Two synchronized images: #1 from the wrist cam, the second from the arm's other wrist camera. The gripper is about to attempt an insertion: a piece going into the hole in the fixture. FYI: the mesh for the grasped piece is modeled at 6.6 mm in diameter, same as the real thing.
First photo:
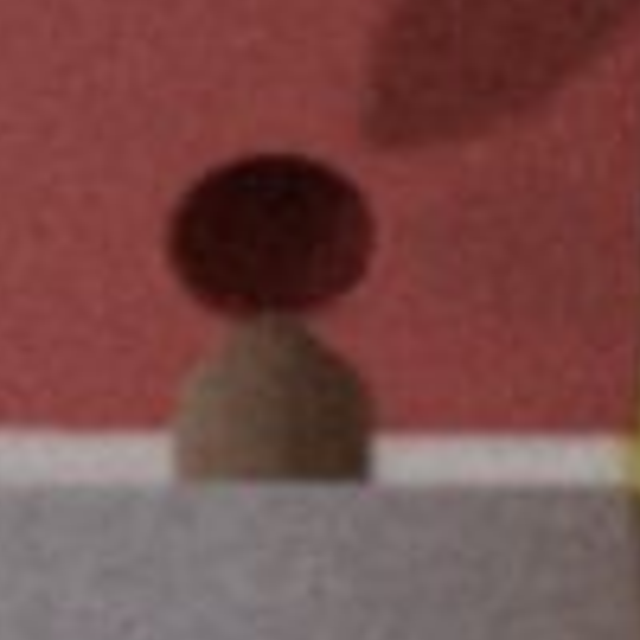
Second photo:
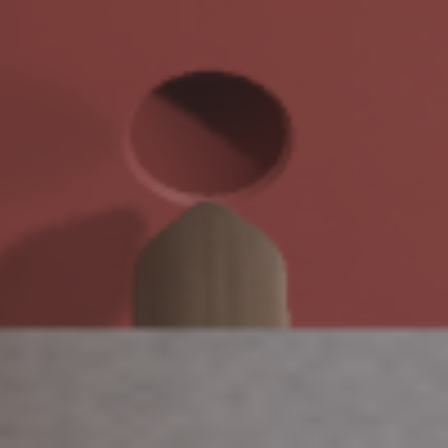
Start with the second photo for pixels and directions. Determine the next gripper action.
It's lined up and straight, so push it straight in.
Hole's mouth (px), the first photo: [276, 242]
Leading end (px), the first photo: [276, 338]
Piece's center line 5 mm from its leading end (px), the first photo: [274, 434]
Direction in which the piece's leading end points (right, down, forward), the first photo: [0.02, -0.55, 0.83]
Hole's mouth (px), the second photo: [208, 139]
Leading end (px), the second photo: [208, 219]
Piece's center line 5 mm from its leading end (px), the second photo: [210, 292]
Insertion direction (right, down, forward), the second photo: [-0.02, -0.55, 0.84]
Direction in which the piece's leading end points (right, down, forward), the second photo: [-0.02, -0.55, 0.84]
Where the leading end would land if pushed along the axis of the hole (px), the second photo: [206, 142]
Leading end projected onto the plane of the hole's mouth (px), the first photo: [278, 238]
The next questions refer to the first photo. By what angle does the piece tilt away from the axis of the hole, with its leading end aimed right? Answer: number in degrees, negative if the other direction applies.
0.1
